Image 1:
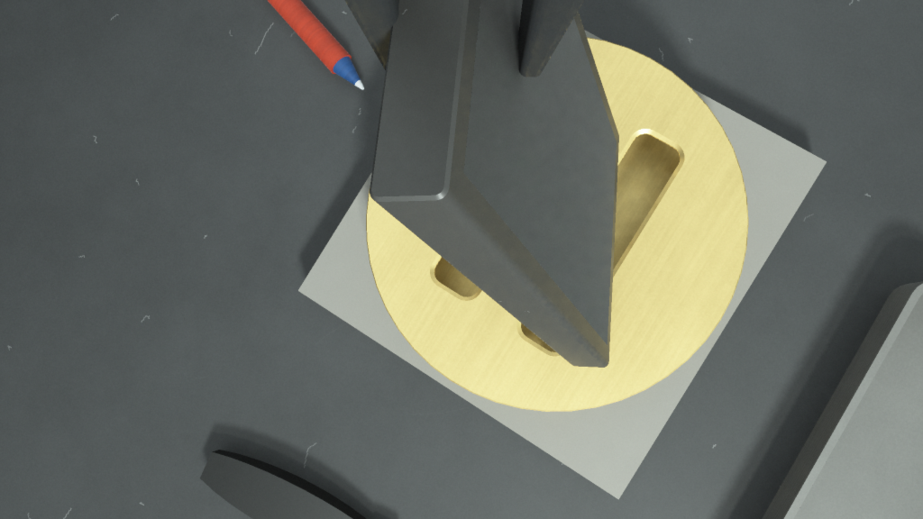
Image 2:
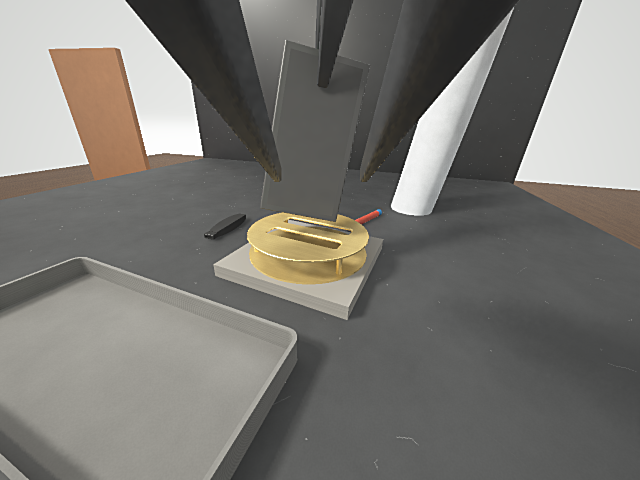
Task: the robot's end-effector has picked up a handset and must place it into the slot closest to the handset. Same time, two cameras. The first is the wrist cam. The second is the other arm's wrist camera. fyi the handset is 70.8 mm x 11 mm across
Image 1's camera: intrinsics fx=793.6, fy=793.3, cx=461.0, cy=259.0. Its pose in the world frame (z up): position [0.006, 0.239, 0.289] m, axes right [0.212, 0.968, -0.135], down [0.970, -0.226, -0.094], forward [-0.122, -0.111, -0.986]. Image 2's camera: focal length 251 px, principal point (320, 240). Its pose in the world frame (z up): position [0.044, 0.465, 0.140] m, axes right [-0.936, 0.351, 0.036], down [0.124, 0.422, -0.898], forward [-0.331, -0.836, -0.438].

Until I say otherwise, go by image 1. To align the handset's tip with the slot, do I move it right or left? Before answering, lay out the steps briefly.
Lower end at (595, 245), slot at (600, 241)
Gap along the axis ≈ 22.1 mm
Pushed straight in, it lands at (593, 253)
Its miss has a component of 7.2 px left
Scale that way ≈ 3.2 px/mm
Offset = 7.2 / 3.2 = 2.2 mm
So: right
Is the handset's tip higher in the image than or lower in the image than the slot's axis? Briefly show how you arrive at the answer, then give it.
Lower end at (595, 245), slot at (600, 241)
Gap along the axis ≈ 22.1 mm
Pushed straight in, it lands at (593, 253)
Its miss has a component of 11.2 px down in the image
Scale that way ≈ 3.14 px/mm
Offset = 11.2 / 3.14 = 3.6 mm
So: lower
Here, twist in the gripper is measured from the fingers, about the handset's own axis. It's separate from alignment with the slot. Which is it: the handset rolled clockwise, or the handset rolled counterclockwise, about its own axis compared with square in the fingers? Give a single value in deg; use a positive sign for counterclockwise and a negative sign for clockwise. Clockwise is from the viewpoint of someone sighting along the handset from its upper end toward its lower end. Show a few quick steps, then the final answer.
Across its lower end, its midline runs from (578, 245) to (612, 245)
Square in the fingers, that would run from (578, 247) to (612, 243)
So it's rolled about 6° clockwise
So: -6
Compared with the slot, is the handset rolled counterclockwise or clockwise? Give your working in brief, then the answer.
Across its lower end, its midline runs from (578, 245) to (612, 245)
Matched to the slot, that would run from (581, 237) to (610, 253)
So it's rolled about 29° counterclockwise
So: counterclockwise
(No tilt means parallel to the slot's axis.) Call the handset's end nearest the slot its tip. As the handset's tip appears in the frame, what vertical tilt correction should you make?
Tip tilted up
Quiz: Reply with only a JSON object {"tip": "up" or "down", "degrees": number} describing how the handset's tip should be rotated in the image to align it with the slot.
{"tip": "up", "degrees": 11}
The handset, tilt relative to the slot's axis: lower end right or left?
right
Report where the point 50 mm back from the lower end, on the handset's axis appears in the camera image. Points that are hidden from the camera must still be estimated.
(559, 181)
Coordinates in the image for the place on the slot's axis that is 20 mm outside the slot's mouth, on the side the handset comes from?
(602, 233)
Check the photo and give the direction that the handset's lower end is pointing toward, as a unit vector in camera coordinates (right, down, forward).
[0.32, 0.28, 0.91]
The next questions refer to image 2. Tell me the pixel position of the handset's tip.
(298, 214)
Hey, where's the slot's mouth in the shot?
(302, 236)
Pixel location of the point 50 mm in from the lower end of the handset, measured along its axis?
(308, 159)
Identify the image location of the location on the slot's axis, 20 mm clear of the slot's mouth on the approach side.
(302, 217)
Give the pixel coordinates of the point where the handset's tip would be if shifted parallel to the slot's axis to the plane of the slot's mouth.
(298, 236)
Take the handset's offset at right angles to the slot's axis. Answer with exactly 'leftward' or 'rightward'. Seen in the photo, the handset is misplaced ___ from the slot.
leftward
